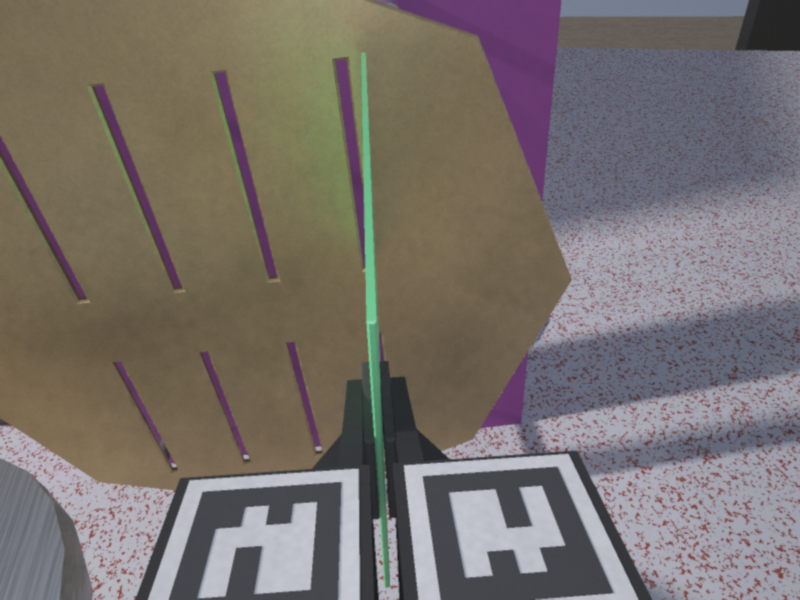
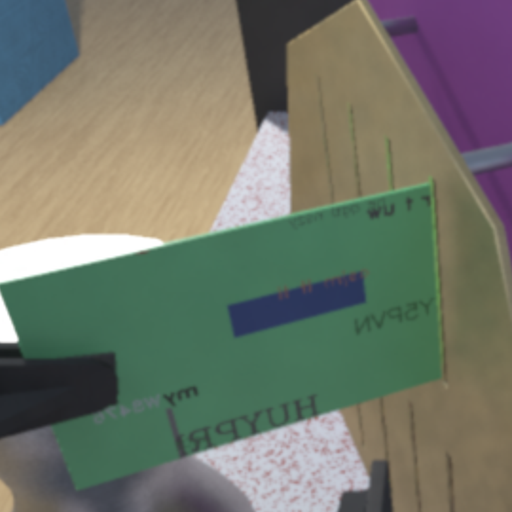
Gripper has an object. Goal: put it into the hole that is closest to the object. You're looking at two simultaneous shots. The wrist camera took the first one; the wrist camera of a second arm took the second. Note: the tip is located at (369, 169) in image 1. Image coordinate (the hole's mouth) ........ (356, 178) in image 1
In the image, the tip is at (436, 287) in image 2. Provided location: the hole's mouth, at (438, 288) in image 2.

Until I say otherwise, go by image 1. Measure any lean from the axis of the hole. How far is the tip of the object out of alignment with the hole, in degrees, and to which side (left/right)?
2 degrees, right

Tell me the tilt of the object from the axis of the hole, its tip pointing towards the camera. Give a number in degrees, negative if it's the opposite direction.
1

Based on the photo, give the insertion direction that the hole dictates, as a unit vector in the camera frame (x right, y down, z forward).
[-0.07, -0.61, 0.79]

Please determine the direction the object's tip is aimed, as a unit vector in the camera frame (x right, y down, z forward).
[-0.05, -0.63, 0.78]

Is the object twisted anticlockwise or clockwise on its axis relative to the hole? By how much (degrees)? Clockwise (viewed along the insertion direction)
Clockwise, 3°

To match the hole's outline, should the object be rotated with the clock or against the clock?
against

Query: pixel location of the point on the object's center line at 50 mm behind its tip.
(374, 300)

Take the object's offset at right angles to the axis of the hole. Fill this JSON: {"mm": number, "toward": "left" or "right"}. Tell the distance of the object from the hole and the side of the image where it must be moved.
{"mm": 3.4, "toward": "left"}

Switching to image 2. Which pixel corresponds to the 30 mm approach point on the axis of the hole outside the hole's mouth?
(316, 321)

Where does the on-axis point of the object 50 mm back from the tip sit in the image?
(219, 346)

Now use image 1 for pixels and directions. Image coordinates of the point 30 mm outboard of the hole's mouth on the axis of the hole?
(359, 242)

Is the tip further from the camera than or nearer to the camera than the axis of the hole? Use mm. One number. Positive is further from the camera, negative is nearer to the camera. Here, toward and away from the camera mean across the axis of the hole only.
-2.9

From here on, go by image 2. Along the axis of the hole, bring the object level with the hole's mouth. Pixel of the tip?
(444, 285)

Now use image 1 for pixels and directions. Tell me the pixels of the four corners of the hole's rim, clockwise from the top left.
(335, 61), (346, 60), (372, 269), (363, 270)

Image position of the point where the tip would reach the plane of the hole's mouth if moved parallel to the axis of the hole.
(369, 166)

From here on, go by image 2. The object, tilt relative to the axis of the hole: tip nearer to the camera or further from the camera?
Nearer

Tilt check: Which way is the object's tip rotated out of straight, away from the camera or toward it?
The tip is rotated 2° toward the camera.

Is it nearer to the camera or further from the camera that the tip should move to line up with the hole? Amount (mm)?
Further, 4.4 mm

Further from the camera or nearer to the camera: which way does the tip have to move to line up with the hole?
Further
